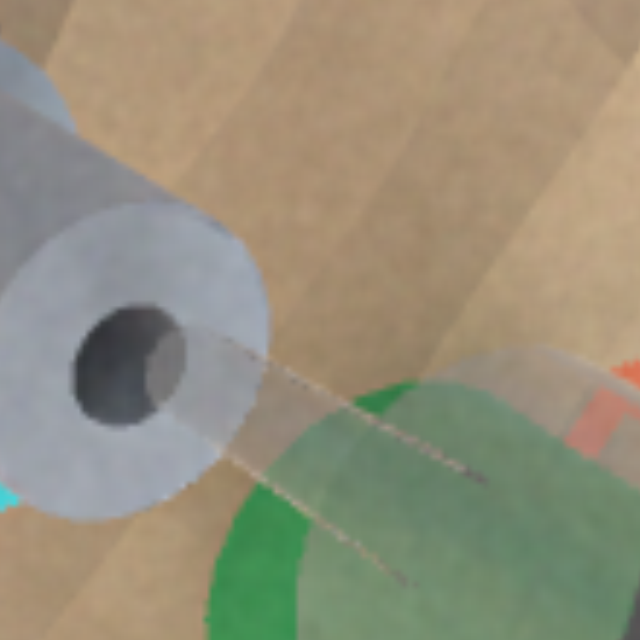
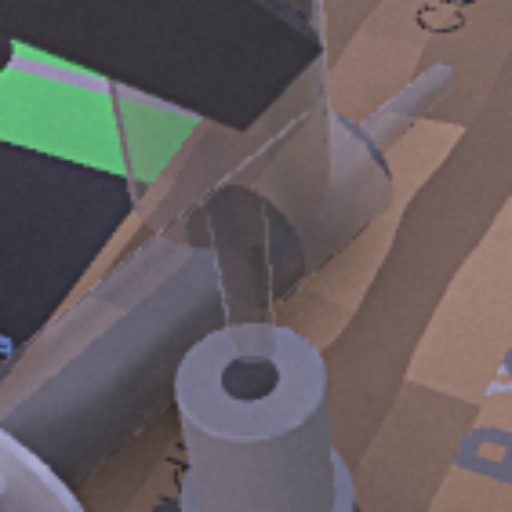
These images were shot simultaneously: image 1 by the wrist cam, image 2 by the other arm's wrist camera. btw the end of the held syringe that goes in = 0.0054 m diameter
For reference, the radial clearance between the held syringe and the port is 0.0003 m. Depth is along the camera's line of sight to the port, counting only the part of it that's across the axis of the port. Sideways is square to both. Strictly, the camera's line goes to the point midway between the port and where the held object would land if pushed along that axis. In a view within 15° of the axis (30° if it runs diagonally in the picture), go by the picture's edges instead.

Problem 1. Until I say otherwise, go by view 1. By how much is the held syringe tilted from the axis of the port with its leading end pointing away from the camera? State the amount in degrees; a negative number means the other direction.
0.7
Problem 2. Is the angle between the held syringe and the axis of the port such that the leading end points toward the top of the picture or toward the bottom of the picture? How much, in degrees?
0.9° down
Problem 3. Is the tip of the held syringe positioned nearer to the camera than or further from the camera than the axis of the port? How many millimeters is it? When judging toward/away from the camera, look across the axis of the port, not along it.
0.1 mm further
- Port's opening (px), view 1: x=129, y=366
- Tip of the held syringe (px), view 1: x=188, y=369
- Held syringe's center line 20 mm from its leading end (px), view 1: x=445, y=531
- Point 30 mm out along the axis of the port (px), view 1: x=518, y=628
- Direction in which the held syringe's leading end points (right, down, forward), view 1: [-0.63, -0.35, 0.69]
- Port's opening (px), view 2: x=249, y=377
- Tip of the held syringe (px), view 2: x=254, y=347
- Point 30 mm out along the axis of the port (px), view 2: x=219, y=157
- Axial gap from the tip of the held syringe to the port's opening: 3.4 mm
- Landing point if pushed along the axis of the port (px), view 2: x=256, y=368
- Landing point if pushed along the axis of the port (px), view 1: x=148, y=343
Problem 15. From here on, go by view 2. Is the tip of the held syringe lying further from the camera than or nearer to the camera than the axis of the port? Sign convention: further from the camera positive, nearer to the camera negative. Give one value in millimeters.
1.0
